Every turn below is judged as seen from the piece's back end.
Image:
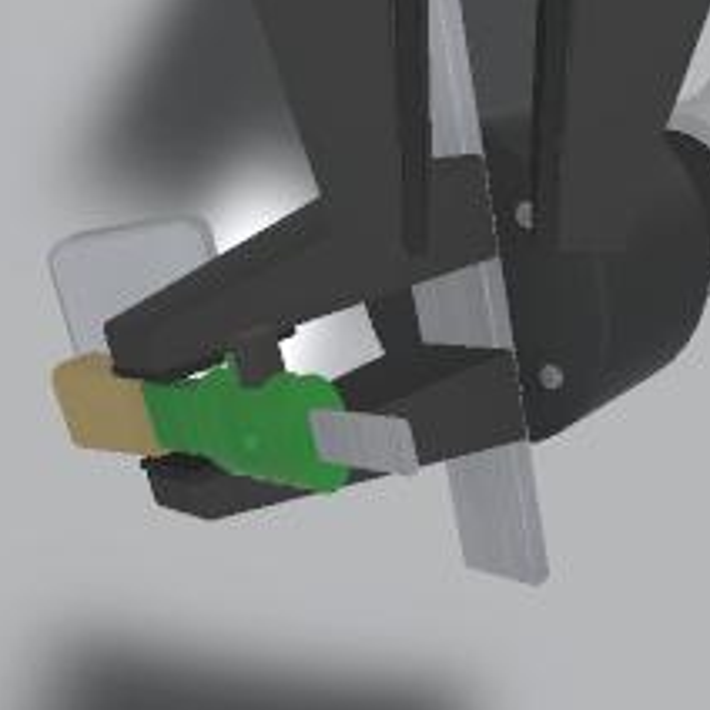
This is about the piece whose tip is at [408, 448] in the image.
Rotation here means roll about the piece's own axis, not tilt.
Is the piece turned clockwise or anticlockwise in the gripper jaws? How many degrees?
0°
